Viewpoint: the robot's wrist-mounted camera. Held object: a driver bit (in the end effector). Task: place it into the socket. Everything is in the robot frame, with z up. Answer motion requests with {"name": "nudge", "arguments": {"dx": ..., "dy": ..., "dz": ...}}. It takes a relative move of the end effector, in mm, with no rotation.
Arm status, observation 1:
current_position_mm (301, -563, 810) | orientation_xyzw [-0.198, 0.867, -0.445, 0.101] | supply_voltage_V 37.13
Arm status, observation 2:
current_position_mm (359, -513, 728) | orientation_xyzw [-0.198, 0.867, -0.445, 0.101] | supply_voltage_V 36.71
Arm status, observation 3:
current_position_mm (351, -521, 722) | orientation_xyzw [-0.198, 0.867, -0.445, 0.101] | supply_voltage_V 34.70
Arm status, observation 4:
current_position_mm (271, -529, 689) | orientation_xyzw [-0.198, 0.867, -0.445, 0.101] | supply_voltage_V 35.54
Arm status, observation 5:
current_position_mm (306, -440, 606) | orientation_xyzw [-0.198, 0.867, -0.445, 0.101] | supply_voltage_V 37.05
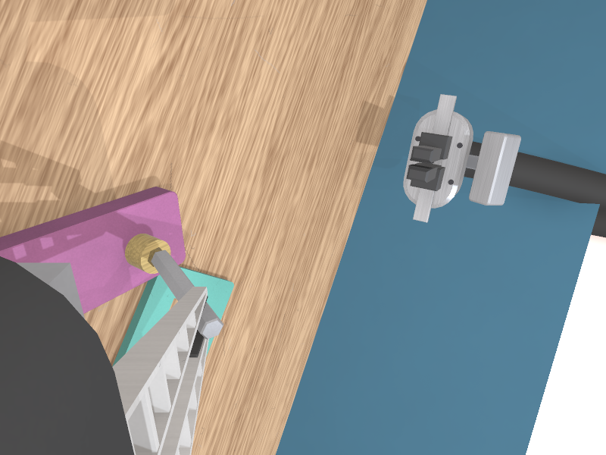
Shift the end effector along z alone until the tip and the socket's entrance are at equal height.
{"name": "nudge", "arguments": {"dx": 0, "dy": 0, "dz": -6}}

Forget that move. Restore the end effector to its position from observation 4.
{"name": "nudge", "arguments": {"dx": -35, "dy": -89, "dz": 83}}

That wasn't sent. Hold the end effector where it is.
{"name": "nudge", "arguments": {"dx": 0, "dy": 0, "dz": 0}}
